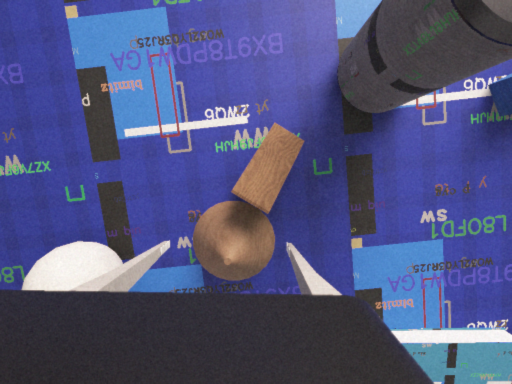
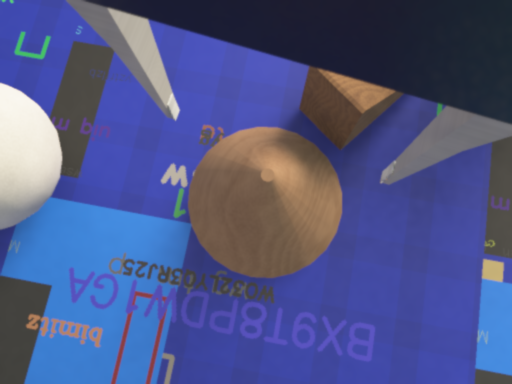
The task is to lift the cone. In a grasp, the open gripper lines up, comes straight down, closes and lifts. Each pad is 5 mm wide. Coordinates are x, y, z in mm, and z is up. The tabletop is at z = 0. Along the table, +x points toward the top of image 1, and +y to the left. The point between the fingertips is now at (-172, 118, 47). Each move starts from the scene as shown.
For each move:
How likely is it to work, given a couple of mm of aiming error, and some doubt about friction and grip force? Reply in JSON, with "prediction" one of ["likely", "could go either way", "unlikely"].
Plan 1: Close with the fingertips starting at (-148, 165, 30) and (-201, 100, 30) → {"prediction": "could go either way"}
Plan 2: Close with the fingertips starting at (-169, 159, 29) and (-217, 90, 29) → {"prediction": "unlikely"}
